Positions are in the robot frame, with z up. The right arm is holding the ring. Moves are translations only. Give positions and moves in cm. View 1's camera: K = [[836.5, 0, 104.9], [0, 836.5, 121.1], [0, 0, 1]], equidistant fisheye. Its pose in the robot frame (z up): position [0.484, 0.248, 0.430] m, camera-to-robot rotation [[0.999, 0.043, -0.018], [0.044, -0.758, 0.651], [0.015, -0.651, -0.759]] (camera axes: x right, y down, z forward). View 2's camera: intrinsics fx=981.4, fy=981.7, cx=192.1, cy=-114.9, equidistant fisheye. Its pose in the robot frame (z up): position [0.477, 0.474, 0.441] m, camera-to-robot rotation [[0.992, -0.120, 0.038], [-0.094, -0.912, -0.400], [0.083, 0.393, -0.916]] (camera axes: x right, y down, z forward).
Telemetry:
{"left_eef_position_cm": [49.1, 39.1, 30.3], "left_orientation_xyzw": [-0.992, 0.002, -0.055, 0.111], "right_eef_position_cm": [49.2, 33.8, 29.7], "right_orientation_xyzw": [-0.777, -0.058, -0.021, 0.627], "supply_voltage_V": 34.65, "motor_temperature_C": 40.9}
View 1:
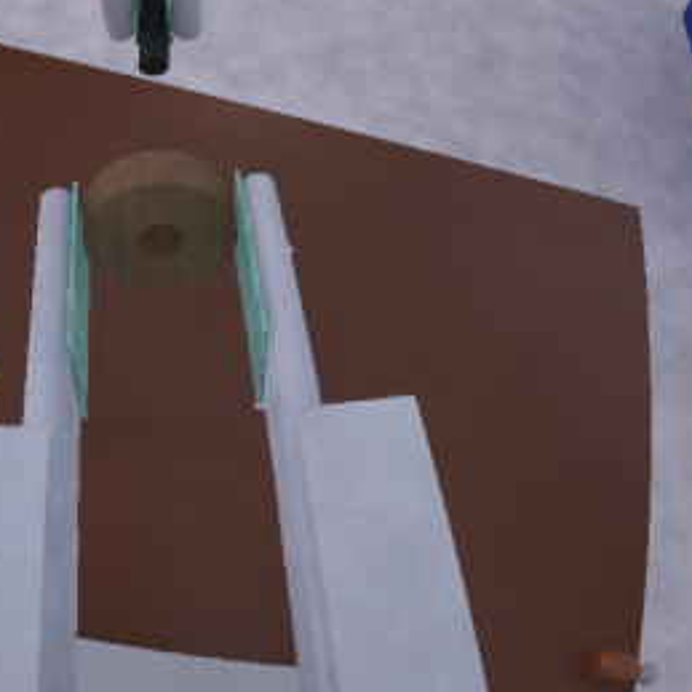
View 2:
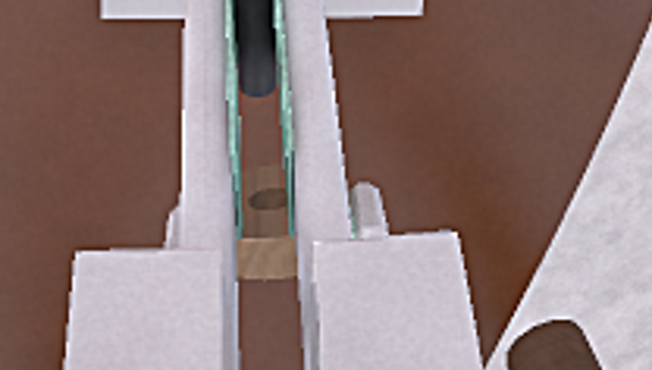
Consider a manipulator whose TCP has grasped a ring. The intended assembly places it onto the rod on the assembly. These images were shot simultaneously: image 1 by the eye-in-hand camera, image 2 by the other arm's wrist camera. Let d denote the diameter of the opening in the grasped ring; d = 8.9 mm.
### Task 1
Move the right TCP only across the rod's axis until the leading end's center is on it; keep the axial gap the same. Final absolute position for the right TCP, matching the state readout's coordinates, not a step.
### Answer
[49.0, 33.8, 29.8]
